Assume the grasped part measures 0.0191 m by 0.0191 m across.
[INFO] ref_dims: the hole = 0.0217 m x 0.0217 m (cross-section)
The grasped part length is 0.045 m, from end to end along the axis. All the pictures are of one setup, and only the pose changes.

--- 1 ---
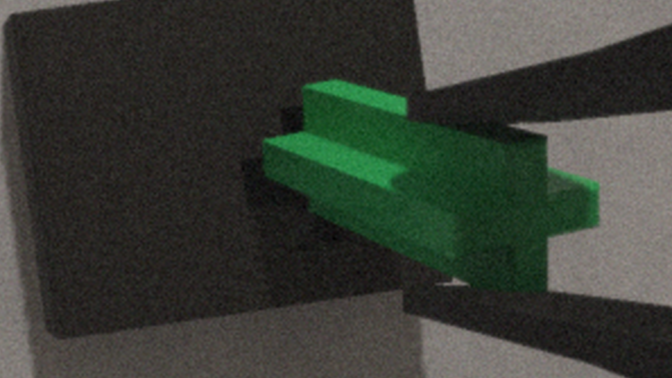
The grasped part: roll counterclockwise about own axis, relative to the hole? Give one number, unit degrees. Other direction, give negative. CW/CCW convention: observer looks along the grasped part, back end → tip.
+2
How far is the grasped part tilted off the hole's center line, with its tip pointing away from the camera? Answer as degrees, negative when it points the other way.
-11
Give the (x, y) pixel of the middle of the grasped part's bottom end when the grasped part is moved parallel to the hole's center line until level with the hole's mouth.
(313, 146)

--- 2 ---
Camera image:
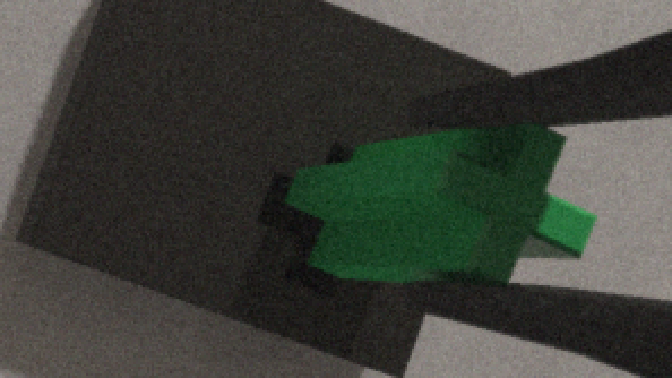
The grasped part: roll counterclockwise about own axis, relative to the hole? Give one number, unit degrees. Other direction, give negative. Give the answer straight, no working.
-4
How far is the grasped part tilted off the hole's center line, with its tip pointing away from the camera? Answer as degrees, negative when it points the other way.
-1
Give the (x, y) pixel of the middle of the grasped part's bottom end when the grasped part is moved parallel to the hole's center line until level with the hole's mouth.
(344, 211)

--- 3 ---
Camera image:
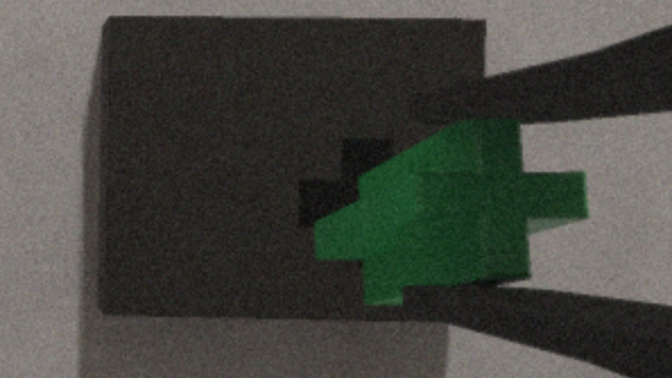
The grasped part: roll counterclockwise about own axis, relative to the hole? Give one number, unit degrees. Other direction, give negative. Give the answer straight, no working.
+1
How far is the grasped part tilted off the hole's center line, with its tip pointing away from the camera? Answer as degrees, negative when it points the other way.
+1
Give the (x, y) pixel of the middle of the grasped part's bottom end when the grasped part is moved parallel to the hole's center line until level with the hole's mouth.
(344, 237)
